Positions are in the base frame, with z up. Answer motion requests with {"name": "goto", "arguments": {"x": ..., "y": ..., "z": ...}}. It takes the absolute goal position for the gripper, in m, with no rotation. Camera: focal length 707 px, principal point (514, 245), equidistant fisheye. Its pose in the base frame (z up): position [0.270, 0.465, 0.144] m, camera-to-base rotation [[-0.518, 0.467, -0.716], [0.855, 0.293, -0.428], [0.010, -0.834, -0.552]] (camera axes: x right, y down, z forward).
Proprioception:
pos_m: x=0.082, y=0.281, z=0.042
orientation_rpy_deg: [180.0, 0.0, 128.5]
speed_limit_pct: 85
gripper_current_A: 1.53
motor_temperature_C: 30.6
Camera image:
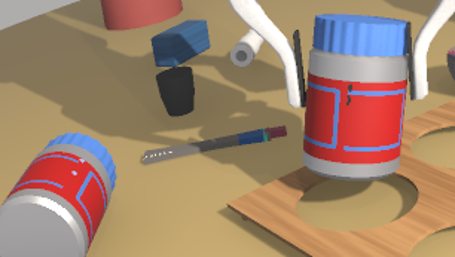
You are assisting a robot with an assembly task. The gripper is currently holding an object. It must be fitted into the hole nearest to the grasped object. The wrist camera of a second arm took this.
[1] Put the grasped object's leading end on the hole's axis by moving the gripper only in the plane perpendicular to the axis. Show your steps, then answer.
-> Now at x=0.082, y=0.281, z=0.042
Move by x=0.009, y=0.011, z=0.000
x: 0.082 + 0.009 = 0.091
y: 0.281 + 0.011 = 0.292
z: 0.042 + 0.000 = 0.042
Answer: {"name": "goto", "arguments": {"x": 0.091, "y": 0.292, "z": 0.042}}
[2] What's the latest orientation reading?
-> [180.0, 0.0, 128.5]
